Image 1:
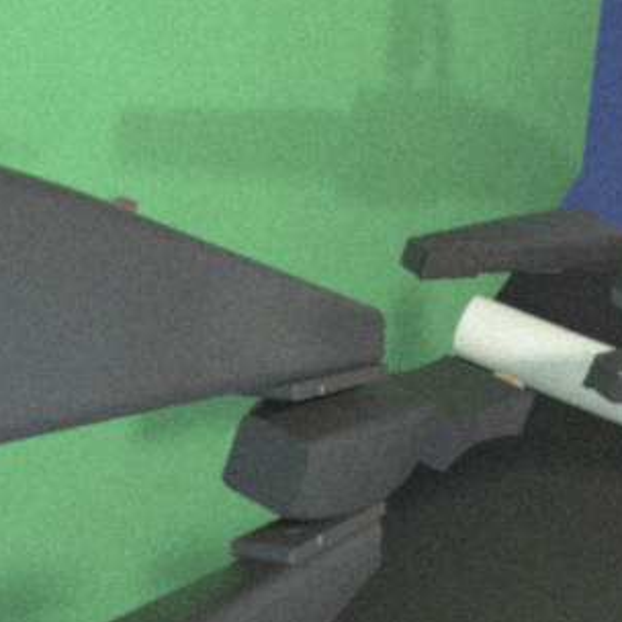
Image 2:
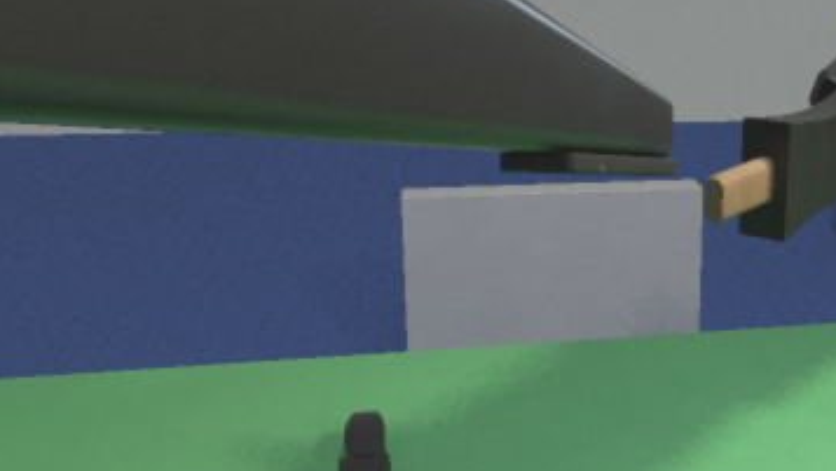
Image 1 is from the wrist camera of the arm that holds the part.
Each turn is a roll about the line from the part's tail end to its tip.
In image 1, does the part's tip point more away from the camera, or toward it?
Away

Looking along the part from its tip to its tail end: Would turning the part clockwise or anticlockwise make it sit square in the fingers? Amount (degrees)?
Clockwise, 19 deg
